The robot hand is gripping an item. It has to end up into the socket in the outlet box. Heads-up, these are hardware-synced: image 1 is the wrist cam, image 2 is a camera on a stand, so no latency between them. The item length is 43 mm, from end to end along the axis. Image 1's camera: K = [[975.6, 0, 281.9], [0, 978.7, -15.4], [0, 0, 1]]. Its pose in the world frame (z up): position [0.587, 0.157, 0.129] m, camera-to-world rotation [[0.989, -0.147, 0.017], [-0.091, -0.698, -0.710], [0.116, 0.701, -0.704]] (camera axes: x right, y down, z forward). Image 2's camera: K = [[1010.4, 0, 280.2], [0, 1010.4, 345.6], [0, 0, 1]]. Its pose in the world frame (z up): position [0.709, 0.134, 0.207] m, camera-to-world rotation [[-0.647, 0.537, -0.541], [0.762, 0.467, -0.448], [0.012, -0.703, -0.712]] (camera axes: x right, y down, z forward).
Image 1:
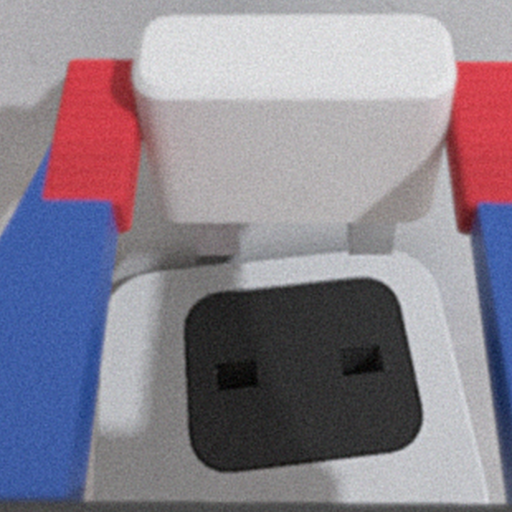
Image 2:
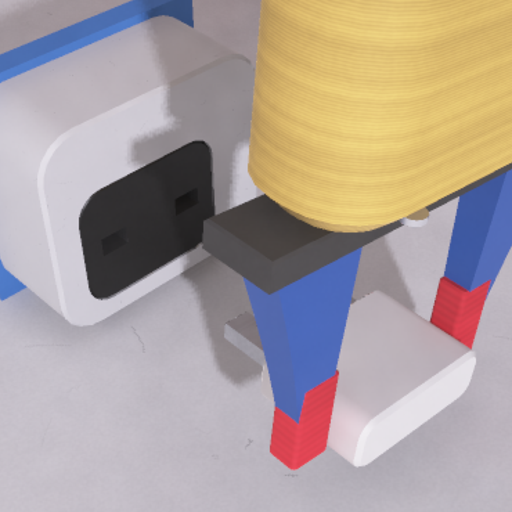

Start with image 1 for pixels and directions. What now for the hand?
Turn the item 7° counterclockwise, as seen from its tail end. Move the item 1.2 mm right and 0.9 mm closer to the camera. Then slide it straight in.
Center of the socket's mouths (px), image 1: (299, 367)
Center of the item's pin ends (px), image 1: (294, 244)
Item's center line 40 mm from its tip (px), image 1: (293, 65)
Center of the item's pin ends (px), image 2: (270, 303)
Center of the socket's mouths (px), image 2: (151, 220)
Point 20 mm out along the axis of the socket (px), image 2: (207, 260)
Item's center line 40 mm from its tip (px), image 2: (410, 402)
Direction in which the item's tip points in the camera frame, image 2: [-0.71, -0.52, 0.49]
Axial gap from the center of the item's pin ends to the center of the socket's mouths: 39.5 mm
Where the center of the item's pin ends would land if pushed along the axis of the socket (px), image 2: (155, 222)
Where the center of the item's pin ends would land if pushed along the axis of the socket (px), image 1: (293, 362)
